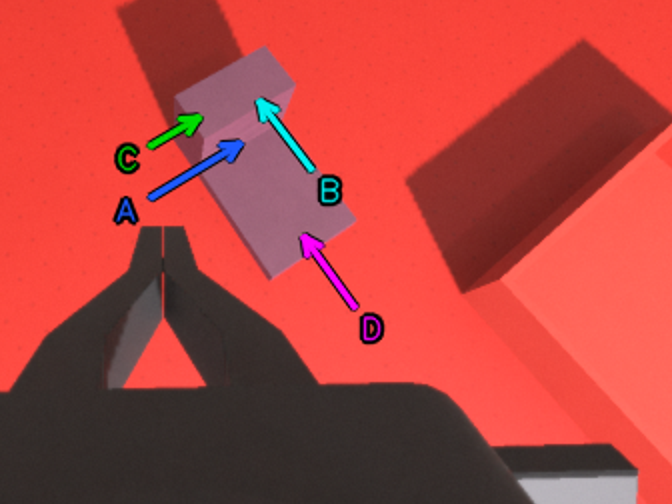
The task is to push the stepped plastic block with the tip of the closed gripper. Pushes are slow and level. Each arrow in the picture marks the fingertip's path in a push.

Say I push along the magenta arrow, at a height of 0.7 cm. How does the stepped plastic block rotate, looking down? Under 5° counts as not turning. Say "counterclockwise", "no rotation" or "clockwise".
no rotation

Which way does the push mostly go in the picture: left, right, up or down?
up
